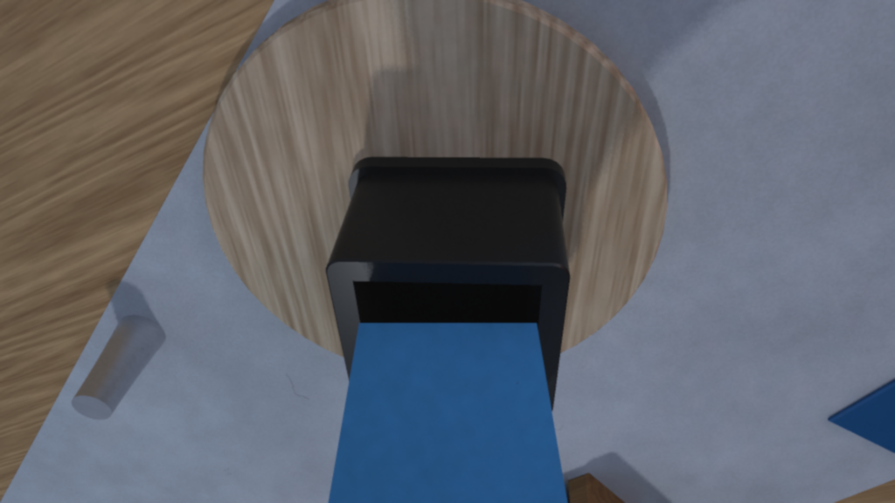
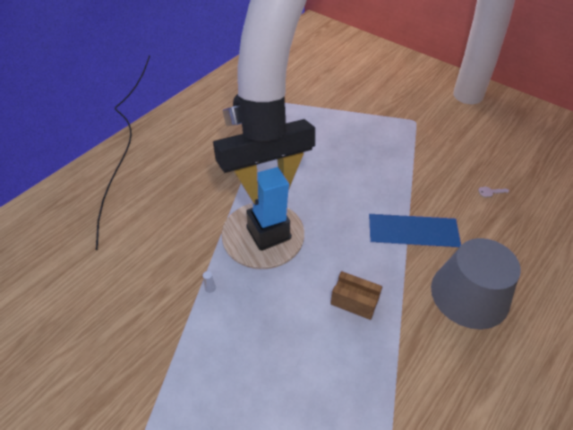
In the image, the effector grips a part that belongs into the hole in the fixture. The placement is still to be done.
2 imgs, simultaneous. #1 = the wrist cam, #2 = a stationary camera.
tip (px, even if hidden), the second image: (269, 215)
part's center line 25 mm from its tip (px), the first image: (447, 488)
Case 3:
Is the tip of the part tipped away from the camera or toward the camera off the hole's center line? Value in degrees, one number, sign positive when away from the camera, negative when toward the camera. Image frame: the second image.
-2
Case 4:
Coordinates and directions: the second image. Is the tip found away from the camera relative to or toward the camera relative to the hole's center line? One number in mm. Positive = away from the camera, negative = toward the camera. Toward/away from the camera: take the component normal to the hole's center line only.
-4
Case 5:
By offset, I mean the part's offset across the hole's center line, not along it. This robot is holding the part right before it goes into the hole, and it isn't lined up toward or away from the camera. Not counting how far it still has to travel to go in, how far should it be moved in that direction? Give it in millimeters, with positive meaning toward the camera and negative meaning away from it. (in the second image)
-4 mm
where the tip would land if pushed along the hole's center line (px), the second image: (269, 217)
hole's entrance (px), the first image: (449, 348)
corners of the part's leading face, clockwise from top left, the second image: (253, 211), (275, 204), (284, 220), (263, 227)
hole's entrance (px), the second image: (268, 215)
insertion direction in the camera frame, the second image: [0.01, 0.64, 0.77]
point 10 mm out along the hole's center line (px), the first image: (445, 386)
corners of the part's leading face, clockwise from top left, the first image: (366, 323), (528, 323), (517, 423), (378, 423)
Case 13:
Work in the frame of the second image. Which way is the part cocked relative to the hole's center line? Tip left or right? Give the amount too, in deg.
left, 3 deg
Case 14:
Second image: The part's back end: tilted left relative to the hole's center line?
no
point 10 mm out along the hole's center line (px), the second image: (267, 210)
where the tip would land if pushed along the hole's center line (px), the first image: (449, 361)
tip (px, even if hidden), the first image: (447, 377)
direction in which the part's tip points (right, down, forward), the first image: [0.00, -0.61, 0.79]
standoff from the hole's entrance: 4 mm
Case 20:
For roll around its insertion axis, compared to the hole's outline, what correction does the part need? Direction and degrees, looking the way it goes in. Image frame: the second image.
Counterclockwise 2°
